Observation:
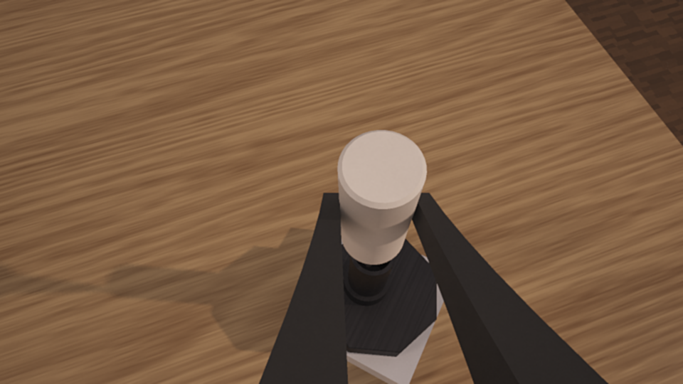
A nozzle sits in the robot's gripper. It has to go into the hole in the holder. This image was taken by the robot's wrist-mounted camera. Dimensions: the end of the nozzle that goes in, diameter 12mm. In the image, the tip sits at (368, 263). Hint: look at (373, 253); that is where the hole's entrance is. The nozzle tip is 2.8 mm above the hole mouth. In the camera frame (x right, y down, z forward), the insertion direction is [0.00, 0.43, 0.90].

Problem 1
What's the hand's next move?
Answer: Swing the nozzle's rear end 2.3° away from the viewer, pivoting on its tip. Move the nozzle 6 mm away from the viewer. Then guide it straight in.
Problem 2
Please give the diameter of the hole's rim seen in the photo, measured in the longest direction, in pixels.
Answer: 37
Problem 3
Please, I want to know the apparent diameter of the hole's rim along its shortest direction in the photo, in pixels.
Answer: 35
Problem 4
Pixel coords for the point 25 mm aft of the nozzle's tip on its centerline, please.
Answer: (371, 243)
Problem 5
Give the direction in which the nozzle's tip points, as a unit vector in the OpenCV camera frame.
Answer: [0.03, 0.40, 0.91]
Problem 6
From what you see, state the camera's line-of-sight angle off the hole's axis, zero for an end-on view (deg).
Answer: 19.1
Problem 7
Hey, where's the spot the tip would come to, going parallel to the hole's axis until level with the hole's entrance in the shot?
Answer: (368, 266)
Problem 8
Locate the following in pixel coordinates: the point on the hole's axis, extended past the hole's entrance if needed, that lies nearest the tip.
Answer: (373, 251)
